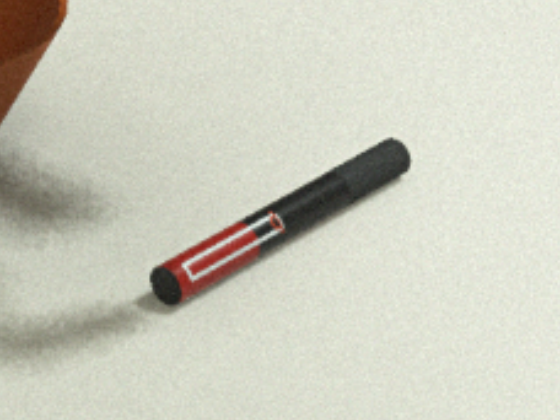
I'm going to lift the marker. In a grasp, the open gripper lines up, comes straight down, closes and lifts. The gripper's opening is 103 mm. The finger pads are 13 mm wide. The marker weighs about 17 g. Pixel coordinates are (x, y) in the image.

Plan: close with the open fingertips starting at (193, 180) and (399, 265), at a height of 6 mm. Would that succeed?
Yes
